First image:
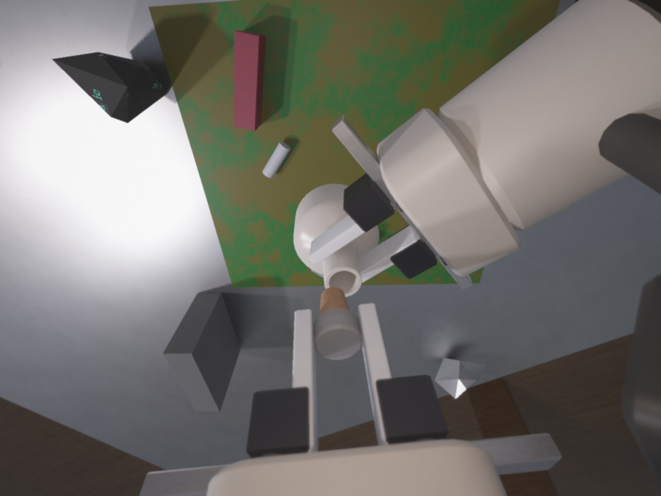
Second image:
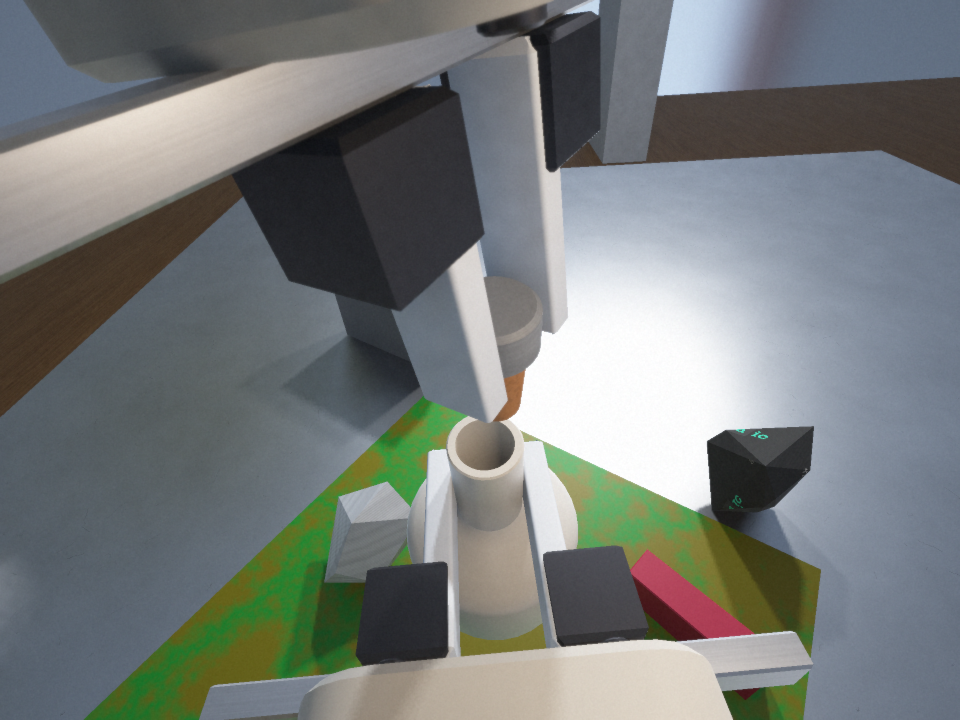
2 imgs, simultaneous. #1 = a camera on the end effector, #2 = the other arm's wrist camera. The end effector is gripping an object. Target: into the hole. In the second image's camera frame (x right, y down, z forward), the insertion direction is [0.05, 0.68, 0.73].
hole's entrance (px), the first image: x=343, y=282
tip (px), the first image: x=332, y=296
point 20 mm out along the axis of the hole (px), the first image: x=347, y=311
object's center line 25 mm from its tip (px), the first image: x=337, y=339
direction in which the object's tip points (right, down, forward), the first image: [-0.07, -0.50, 0.86]
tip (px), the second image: x=496, y=401
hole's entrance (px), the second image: x=484, y=443
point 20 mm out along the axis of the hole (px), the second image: x=480, y=387
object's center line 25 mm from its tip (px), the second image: x=490, y=316
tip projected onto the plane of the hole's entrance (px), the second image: x=497, y=426
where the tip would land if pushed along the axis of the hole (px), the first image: x=331, y=283
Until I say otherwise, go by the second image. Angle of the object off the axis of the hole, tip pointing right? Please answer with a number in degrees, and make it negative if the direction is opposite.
1
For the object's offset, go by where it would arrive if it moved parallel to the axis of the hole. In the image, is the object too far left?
No
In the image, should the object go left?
Yes
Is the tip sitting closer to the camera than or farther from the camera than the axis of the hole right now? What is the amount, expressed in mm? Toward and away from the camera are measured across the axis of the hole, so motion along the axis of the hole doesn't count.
farther, 5 mm
